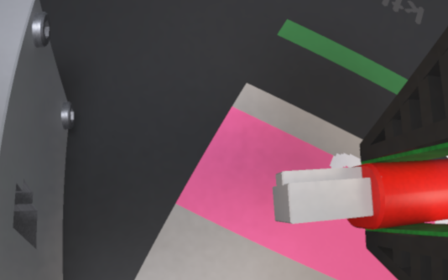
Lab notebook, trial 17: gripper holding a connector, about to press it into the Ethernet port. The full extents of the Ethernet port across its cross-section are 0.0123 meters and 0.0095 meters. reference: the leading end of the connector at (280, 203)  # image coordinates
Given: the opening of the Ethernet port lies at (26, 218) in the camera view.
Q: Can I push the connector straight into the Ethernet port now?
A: Not yet. Tilt the connector's rear end 2° away from the camera, pivoting on its tip. Turn it 21° clockwise, as seen from its rear end. Then slide it straight in.
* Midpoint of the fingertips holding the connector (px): (385, 194)
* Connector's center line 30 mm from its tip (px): (425, 191)
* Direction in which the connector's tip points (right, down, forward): [-0.96, 0.06, -0.28]
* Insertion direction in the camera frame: [-0.95, 0.04, -0.31]
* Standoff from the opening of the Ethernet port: 44.1 mm
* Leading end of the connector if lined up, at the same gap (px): (281, 204)
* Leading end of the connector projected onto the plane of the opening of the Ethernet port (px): (26, 217)
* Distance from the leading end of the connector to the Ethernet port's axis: 0.2 mm
